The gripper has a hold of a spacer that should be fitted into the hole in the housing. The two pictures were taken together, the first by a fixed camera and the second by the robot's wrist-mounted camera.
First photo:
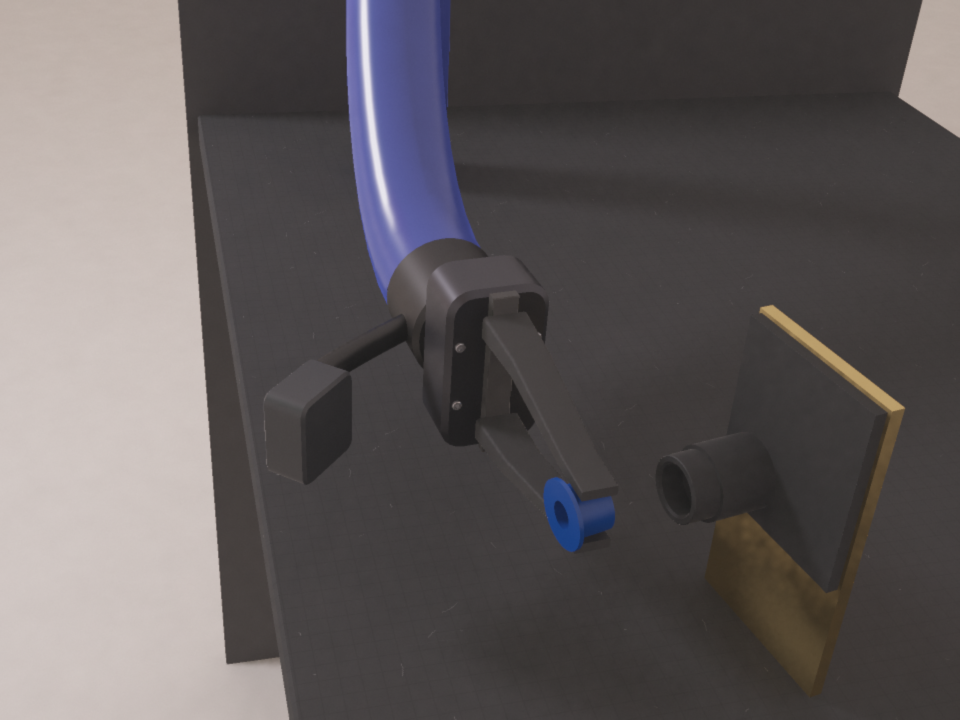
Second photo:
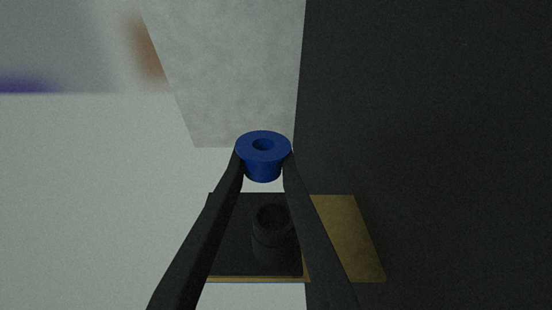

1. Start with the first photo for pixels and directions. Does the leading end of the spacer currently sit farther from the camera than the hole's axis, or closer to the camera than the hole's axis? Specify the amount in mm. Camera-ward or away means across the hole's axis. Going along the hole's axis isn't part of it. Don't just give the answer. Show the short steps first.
The first photo: leading end at [600, 502], hole at [674, 490]
The second photo: leading end at [262, 169], hole at [274, 215]
Let g be the gap along the axis, d the offset away from the first photo's camera, and s the offset downward in the first photo
s ≈ -2.8 mm
In the first photo it looks 31.8 mm out along the axis: 0.86 g + 0.5 d = 31.8
In the second photo it looks 27.5 mm out along the axis: 0.6 g - 0.58 d + 0.56 s = 27.5
Solving: g = 41.3 mm, d = -7.4 mm
Answer: Closer, 7.4 mm
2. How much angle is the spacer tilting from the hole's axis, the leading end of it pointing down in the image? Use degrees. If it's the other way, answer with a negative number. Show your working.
Leading end at [600, 502]
10 mm back along its center line: [580, 509]
If it were straight, that would be at [580, 508]
The difference has a component of 1.1 px down in the image
At about 2.36 px/mm, that's 1.1 / 2.36 = 0.5 mm
Its tail end leans asin(0.5 / 10) = 3° that way, so its leading end points up in the image
Answer: -3
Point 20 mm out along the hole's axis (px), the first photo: [636, 500]
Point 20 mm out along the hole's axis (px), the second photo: [274, 196]
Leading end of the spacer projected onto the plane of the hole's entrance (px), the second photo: [264, 211]
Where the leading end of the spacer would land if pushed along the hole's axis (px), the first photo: [681, 481]
